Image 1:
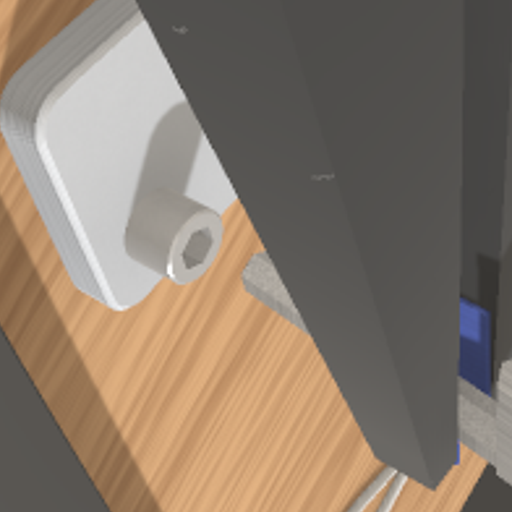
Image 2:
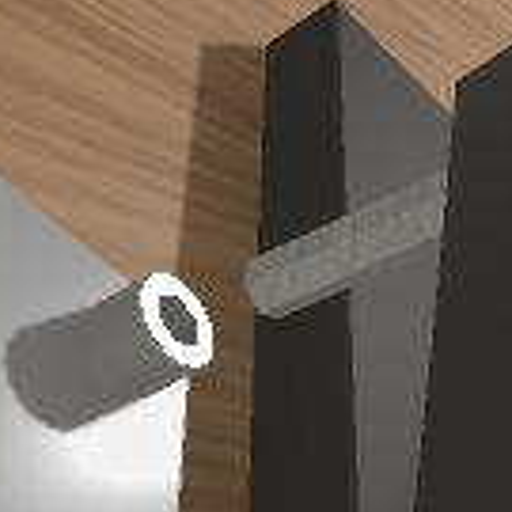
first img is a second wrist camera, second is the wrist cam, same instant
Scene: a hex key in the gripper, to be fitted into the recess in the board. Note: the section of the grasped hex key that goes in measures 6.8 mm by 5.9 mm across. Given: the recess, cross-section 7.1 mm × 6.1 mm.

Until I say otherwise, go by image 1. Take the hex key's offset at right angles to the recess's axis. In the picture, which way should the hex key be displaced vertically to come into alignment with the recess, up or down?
Down
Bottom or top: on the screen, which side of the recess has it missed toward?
top
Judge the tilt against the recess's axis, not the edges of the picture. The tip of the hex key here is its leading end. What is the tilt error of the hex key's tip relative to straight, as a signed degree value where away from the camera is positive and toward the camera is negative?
+3°
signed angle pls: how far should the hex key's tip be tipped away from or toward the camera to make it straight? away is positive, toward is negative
-3°
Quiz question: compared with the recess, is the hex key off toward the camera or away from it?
Toward it
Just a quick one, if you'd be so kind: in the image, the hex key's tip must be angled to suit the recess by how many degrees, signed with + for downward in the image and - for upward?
+6°
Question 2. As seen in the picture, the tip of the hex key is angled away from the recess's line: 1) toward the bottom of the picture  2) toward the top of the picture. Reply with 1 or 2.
2
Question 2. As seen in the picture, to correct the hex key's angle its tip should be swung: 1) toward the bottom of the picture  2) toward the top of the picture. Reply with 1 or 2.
1
